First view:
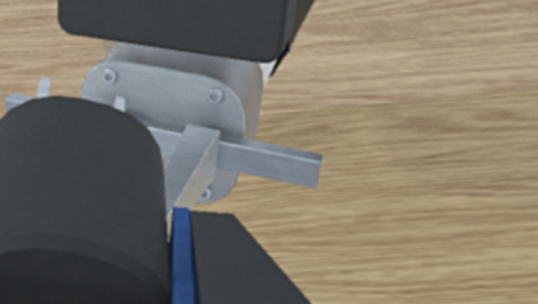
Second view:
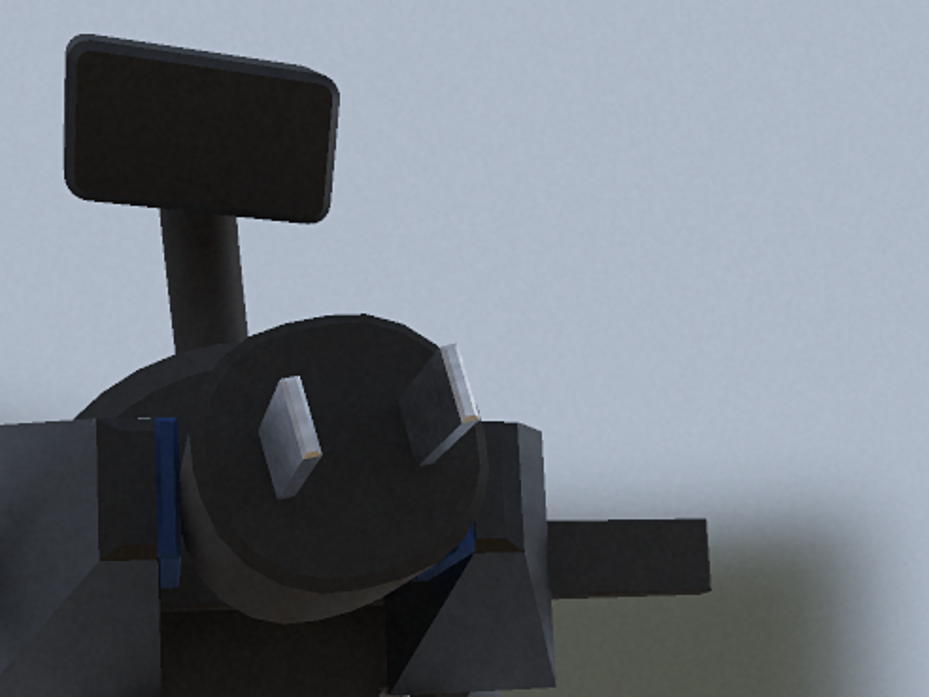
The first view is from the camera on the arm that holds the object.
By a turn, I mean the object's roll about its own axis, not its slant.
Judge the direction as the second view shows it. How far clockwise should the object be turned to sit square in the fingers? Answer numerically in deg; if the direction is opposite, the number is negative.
13

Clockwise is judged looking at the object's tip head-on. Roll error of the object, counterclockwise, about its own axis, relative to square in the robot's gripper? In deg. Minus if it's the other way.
13

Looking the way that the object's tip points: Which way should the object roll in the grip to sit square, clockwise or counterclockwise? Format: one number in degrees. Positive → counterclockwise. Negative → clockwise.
13

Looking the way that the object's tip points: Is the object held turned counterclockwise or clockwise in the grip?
Clockwise
